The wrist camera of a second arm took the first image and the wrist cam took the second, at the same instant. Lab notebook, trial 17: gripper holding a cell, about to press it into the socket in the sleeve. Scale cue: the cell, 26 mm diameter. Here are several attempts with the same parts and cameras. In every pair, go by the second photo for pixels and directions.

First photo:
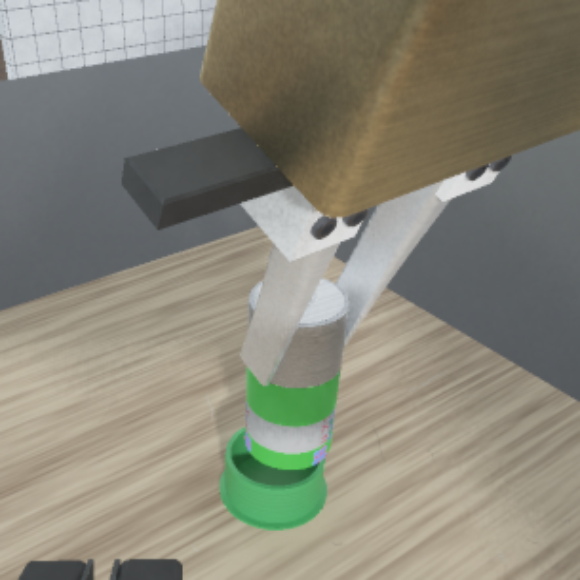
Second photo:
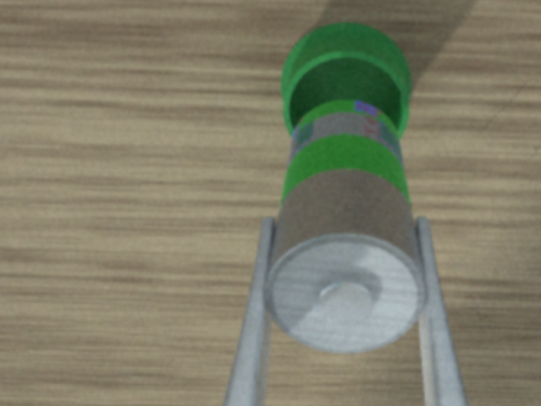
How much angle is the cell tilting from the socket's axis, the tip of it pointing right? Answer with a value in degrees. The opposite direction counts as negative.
0
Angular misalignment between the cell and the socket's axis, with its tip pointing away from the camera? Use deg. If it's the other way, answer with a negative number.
0
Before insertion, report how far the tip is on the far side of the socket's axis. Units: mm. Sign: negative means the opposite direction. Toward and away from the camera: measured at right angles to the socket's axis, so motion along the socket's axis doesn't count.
5.2
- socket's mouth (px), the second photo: (346, 112)
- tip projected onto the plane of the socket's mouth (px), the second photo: (345, 131)

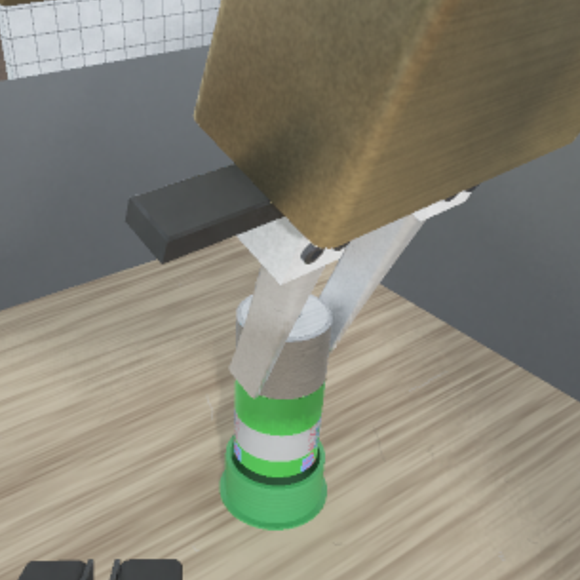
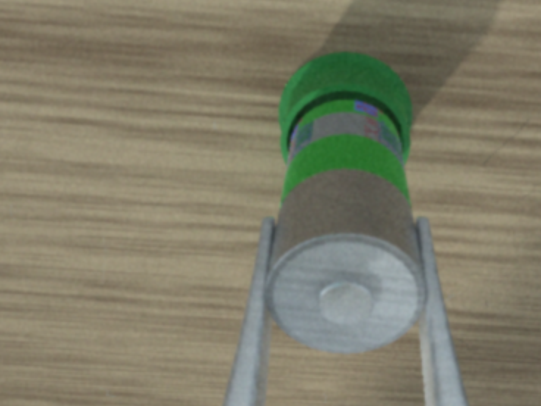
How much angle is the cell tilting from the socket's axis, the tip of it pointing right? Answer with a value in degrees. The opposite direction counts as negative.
0
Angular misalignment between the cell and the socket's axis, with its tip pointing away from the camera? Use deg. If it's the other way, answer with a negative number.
0
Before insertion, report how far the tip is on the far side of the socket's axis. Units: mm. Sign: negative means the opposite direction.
0.0
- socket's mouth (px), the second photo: (345, 145)
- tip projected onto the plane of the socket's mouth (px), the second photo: (345, 145)

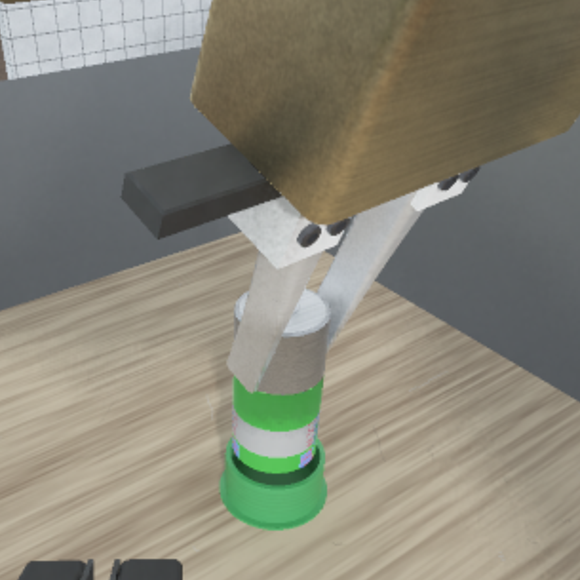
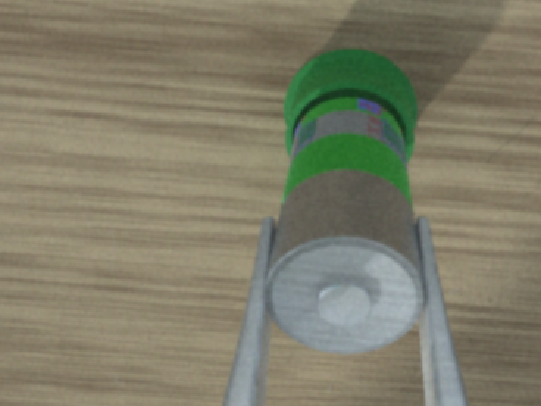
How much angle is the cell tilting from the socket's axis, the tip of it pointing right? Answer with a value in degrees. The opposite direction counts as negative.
0
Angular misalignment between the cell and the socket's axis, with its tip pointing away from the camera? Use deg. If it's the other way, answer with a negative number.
0
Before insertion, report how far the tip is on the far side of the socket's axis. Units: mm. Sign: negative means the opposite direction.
-0.6
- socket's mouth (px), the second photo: (349, 141)
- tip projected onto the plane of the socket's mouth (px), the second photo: (348, 139)

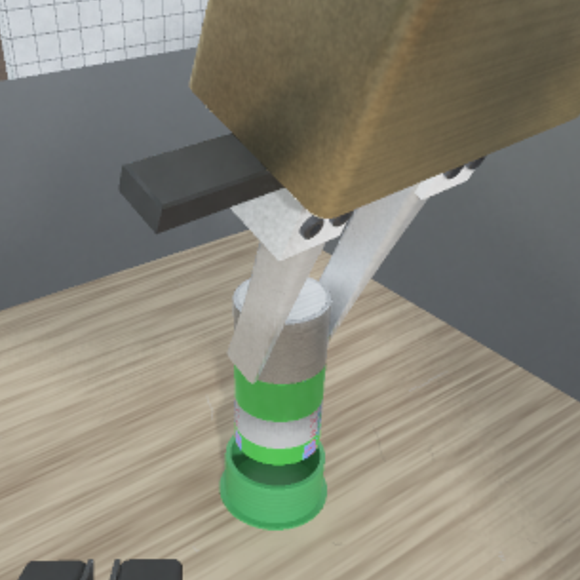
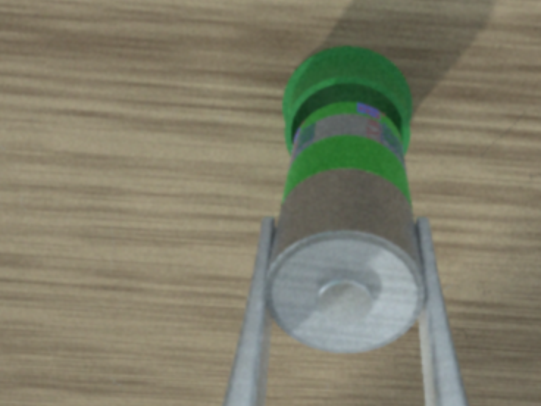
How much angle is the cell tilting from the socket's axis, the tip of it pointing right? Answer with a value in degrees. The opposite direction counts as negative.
1
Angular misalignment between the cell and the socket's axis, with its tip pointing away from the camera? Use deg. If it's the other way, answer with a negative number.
1
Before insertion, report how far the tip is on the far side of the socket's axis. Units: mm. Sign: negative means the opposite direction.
0.3
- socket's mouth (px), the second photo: (347, 135)
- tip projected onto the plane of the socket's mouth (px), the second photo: (347, 137)

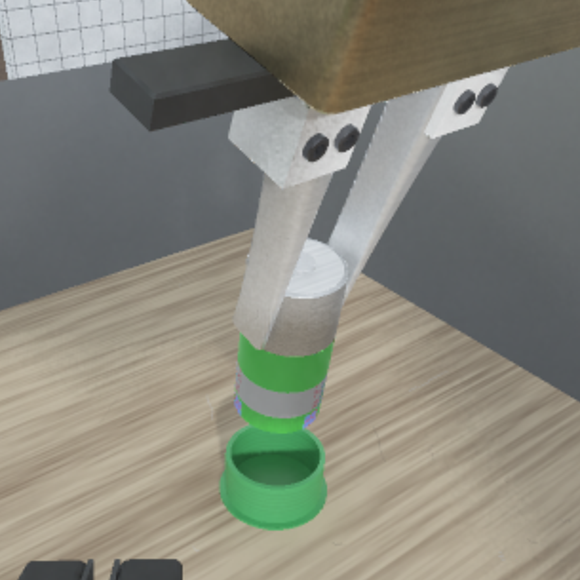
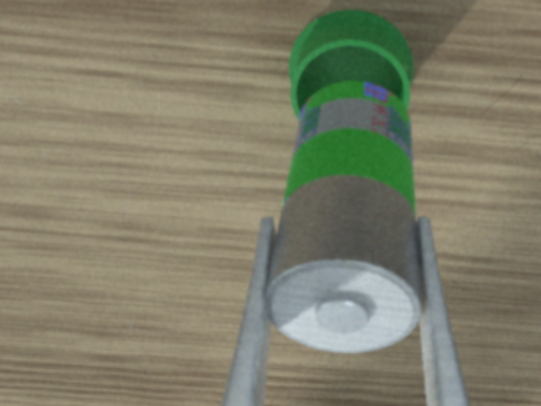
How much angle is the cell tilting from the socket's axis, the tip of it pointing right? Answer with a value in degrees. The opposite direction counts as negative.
2
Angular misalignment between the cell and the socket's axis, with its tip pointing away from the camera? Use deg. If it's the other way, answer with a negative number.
-7
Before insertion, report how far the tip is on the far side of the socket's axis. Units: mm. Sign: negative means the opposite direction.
-2.0
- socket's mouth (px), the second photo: (350, 96)
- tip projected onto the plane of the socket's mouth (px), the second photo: (355, 89)

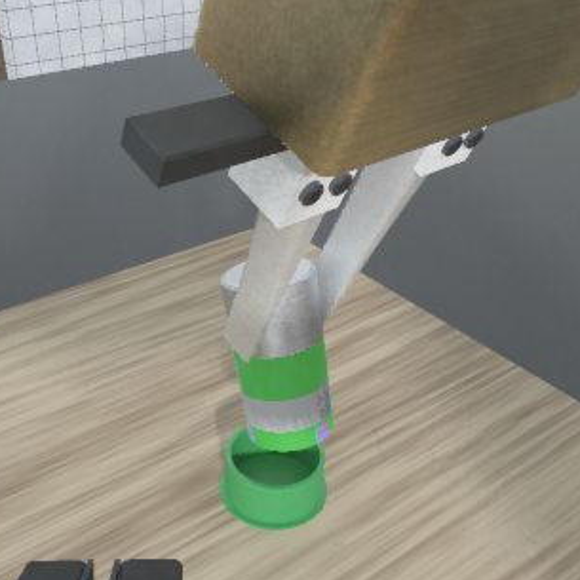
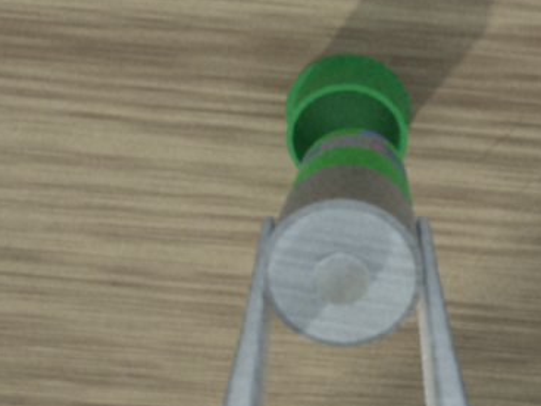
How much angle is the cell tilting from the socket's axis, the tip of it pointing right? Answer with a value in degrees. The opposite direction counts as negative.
2
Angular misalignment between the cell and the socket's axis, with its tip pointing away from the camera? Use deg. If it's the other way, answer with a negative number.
14
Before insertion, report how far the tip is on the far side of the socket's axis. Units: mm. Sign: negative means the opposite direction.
4.0
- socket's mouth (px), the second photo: (346, 140)
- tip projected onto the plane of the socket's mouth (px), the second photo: (353, 154)
